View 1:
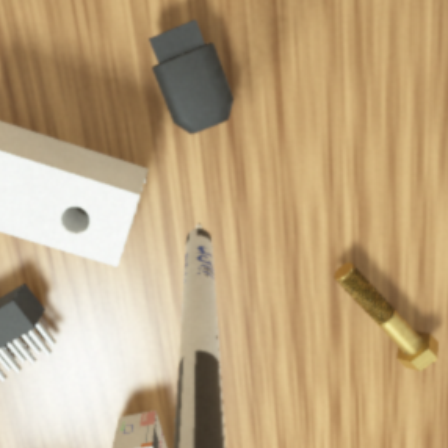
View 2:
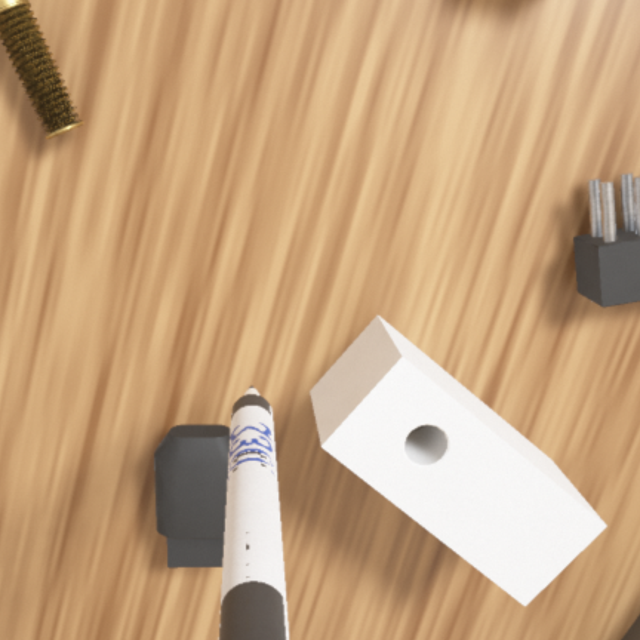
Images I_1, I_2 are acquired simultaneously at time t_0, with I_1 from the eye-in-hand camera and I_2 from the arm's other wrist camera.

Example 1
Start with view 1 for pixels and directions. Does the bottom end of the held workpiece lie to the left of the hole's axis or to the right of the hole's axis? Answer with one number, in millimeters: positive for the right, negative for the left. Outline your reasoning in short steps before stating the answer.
Leading end at (199, 223), hole at (75, 219)
Gap along the axis ≈ 4.2 mm
Pushed straight in, it lands at (199, 219)
Its miss has a component of 117.3 px to the right
Scale that way ≈ 2.98 px/mm
Offset = 117.3 / 2.98 = 39.4 mm
So: 39.4
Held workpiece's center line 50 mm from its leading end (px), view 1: (199, 286)
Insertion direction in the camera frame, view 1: [-0.01, -0.34, 0.94]
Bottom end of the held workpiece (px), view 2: (251, 387)
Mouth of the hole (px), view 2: (426, 445)
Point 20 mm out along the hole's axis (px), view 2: (444, 482)
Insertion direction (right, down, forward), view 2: [-0.02, -0.28, 0.96]
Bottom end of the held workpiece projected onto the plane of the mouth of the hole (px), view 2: (251, 381)
